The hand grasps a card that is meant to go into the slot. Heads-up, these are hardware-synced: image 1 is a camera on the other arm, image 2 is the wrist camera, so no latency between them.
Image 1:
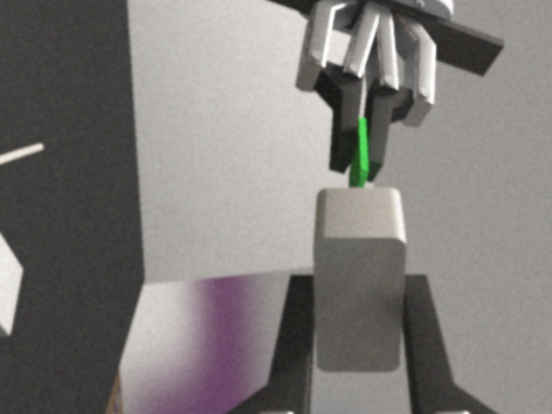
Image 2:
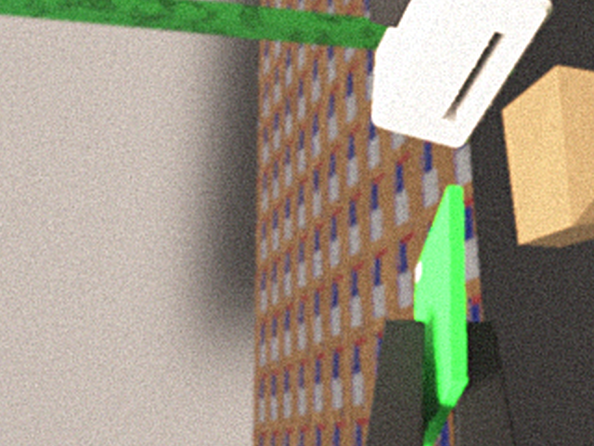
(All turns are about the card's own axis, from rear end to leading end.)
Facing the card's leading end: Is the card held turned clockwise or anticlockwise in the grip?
Anticlockwise

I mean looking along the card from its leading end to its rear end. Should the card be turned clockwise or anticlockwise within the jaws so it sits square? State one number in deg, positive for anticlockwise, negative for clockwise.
-12

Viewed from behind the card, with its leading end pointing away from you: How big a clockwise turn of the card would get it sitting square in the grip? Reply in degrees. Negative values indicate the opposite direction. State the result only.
-12
